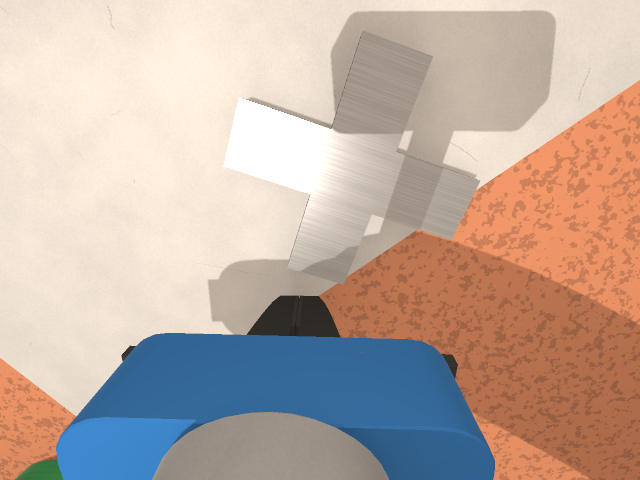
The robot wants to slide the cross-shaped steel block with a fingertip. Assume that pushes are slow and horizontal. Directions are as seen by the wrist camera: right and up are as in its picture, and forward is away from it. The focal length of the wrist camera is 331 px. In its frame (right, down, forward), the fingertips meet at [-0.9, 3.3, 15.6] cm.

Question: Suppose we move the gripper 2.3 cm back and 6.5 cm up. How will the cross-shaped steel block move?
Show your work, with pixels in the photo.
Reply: The push goes from [299, 310] to [296, 160].
In the photo, it goes mostly up.
The center of mass is at [351, 171].
The push's line passes left of the center of mass.
Pushing up, left of the center of mass, turns it clockwise.
Answer: It slides, and turns clockwise by about 25° (seen from above).
